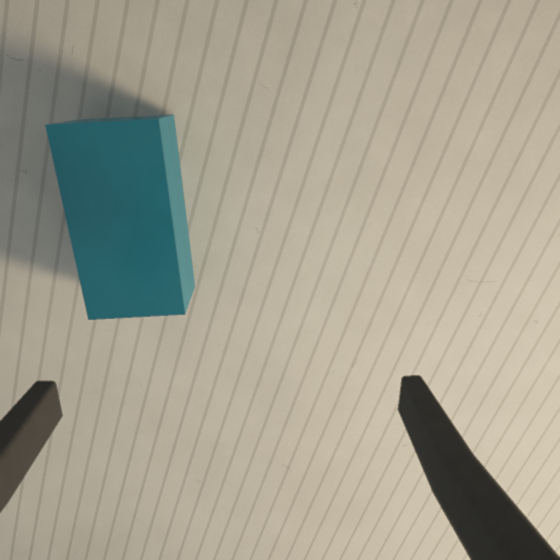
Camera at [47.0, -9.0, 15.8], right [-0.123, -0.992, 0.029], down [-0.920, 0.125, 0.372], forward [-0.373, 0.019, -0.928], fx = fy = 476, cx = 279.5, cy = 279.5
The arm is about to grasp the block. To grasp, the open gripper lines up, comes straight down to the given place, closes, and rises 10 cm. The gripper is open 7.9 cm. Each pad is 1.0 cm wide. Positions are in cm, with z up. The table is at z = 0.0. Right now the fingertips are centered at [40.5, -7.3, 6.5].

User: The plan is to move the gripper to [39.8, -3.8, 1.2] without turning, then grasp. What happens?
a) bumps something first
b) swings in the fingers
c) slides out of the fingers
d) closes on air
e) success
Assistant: d

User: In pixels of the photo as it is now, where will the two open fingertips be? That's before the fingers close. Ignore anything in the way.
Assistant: [26, 334] and [257, 331]
